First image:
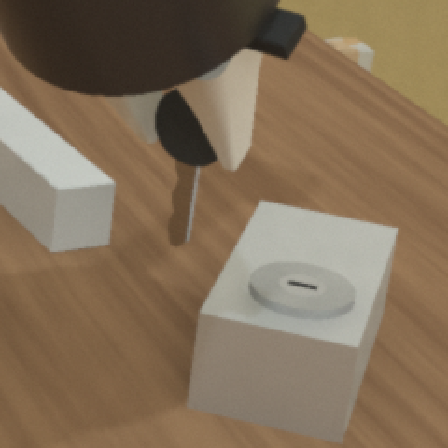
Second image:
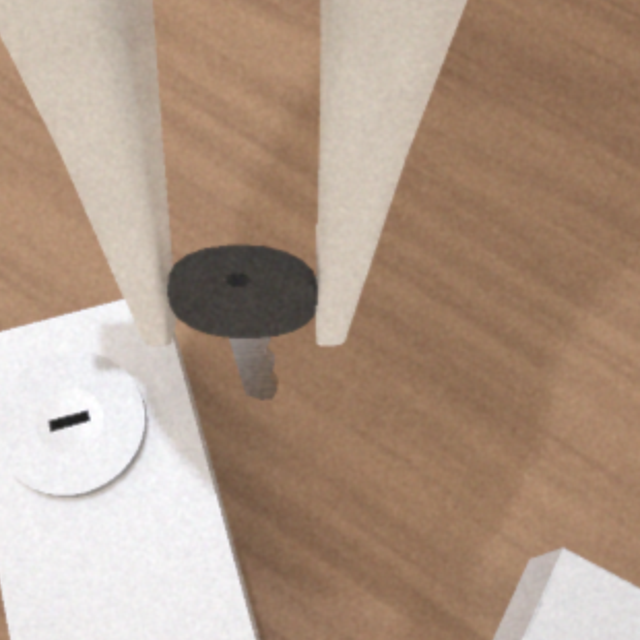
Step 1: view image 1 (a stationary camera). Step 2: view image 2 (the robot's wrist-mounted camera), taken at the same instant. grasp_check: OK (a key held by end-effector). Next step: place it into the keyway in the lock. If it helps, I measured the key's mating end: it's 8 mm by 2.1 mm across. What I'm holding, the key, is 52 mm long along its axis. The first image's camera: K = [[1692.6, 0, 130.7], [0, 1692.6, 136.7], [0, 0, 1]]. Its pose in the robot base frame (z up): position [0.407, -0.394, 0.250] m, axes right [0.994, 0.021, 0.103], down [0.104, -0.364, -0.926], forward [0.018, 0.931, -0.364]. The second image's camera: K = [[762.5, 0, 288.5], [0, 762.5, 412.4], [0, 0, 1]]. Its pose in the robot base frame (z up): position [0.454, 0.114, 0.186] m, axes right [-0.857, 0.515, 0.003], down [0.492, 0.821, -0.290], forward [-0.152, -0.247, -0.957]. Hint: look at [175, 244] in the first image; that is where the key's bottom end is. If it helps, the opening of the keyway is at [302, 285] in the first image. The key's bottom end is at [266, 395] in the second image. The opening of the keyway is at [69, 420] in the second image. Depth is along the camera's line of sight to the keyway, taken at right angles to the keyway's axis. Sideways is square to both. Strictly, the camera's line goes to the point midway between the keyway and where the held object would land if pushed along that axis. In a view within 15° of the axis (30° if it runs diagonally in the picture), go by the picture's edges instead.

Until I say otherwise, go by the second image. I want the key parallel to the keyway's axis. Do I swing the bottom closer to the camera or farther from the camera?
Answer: farther
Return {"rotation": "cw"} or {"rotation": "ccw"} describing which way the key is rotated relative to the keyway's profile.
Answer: {"rotation": "cw"}
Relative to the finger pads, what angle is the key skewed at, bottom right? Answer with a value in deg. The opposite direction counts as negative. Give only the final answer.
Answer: 4
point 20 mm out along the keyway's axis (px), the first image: [312, 223]
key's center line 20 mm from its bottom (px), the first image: [183, 187]
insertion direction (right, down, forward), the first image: [-0.10, 0.93, 0.36]
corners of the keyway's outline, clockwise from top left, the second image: [47, 420], [88, 409], [91, 421], [50, 432]
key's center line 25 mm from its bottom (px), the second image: [253, 340]
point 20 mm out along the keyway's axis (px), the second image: [39, 390]
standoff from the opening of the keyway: 1.2 mm
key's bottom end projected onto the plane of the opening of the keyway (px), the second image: [266, 397]
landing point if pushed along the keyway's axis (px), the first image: [174, 248]
